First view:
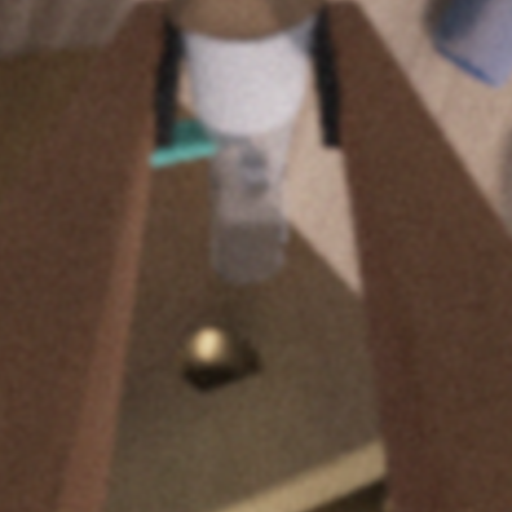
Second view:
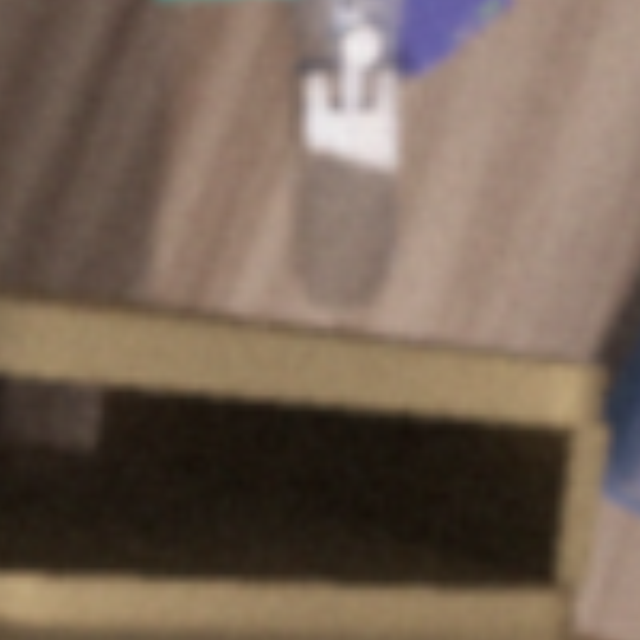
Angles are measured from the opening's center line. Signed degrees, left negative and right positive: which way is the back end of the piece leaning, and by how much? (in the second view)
-6°
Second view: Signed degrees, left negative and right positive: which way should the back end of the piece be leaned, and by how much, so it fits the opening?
+6°
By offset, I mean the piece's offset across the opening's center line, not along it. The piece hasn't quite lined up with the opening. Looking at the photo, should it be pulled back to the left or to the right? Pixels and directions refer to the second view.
It should be pulled back to the left.
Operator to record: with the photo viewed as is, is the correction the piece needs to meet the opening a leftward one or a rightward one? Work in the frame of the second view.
Leftward
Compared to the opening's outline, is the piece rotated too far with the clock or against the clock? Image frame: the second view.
with
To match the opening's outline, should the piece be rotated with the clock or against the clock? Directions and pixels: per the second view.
against
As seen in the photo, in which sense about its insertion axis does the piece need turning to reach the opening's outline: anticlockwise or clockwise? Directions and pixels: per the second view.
anticlockwise
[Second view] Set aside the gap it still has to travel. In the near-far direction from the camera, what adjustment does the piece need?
Move it nearer the camera.
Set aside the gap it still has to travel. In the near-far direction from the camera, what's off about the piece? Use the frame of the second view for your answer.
It's too far from the camera.
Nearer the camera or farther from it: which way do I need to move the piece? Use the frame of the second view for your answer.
Nearer the camera.
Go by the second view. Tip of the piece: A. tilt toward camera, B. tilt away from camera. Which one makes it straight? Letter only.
A
